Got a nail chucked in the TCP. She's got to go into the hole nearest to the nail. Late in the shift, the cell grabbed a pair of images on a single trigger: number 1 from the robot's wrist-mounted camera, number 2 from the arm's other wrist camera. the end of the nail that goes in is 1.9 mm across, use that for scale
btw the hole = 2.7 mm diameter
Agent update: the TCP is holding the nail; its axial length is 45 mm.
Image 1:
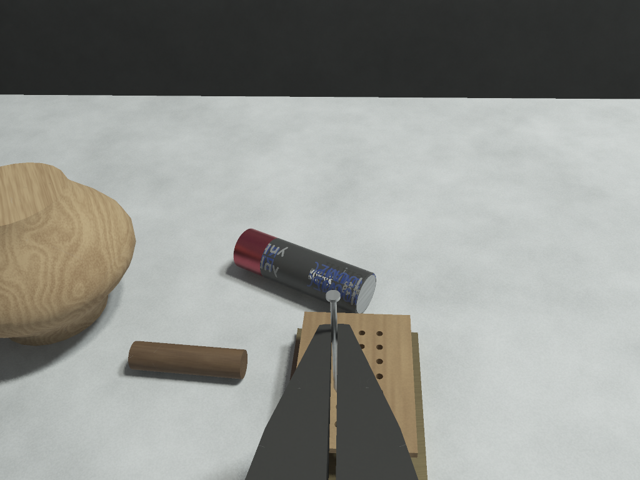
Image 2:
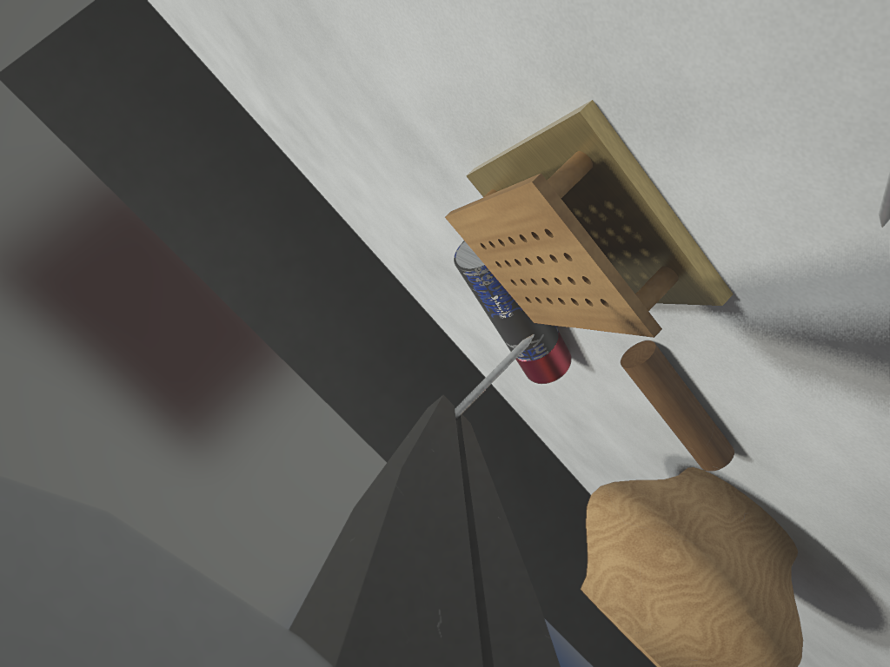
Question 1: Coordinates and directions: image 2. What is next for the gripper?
It's lined up and straight, so slide it straight in.
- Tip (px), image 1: [336, 392]
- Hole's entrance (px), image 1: [338, 424]
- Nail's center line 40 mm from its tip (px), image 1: [333, 307]
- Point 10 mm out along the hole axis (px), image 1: [337, 407]
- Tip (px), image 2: [533, 334]
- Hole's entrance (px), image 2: [586, 280]
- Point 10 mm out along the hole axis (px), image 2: [557, 309]
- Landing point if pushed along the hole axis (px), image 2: [586, 281]
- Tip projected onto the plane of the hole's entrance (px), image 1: [337, 423]
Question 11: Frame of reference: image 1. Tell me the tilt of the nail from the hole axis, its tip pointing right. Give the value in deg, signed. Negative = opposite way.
0
